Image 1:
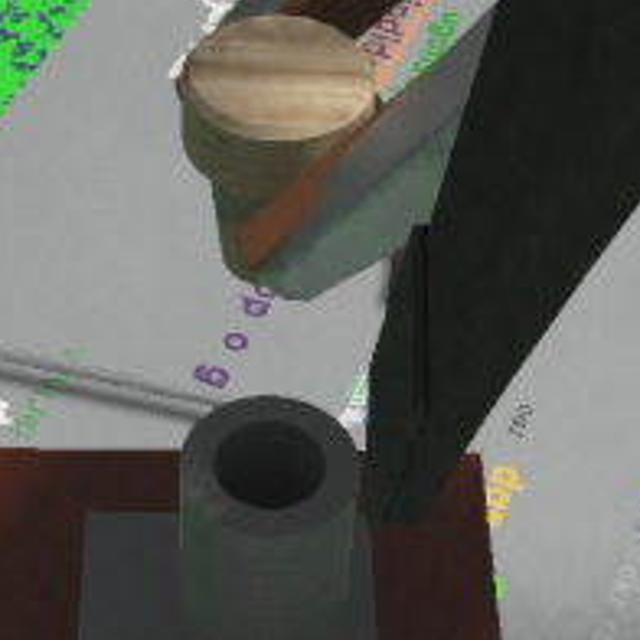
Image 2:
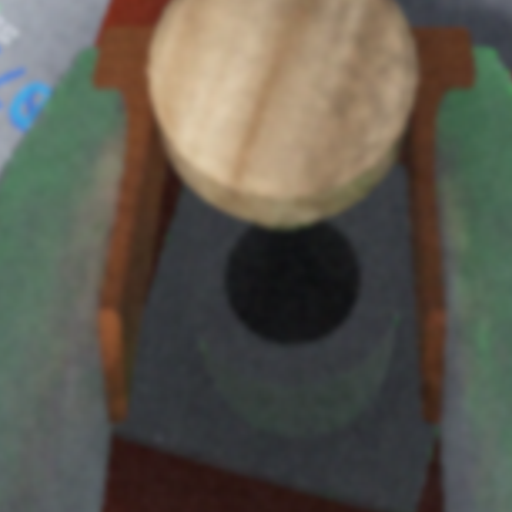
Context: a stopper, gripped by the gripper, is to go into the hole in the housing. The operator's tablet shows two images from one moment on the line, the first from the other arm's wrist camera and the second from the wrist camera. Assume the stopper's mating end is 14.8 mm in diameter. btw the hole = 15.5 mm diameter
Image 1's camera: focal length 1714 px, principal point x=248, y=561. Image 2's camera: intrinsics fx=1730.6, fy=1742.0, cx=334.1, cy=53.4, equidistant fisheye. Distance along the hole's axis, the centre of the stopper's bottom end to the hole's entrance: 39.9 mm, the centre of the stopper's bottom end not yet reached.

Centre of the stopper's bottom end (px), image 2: x=283, y=164

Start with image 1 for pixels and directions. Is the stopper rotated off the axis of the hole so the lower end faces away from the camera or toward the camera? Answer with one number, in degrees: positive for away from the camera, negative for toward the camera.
-1
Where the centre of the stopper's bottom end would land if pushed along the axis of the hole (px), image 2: x=292, y=270
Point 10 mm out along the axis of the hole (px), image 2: x=290, y=256
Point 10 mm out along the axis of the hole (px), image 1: x=272, y=416
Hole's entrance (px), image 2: x=292, y=278
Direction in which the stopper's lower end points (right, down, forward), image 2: [-0.03, 0.36, 0.93]

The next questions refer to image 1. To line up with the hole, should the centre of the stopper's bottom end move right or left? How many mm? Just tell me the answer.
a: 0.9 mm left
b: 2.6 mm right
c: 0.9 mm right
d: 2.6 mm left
c

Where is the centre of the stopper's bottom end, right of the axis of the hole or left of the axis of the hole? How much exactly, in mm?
Left, 0.9 mm
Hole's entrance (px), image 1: x=269, y=464
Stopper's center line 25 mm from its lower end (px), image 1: x=278, y=75
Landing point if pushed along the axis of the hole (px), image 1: x=263, y=465
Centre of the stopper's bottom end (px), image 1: x=272, y=252
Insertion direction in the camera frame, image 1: [-0.02, 0.58, 0.81]
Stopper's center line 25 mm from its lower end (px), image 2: x=283, y=66
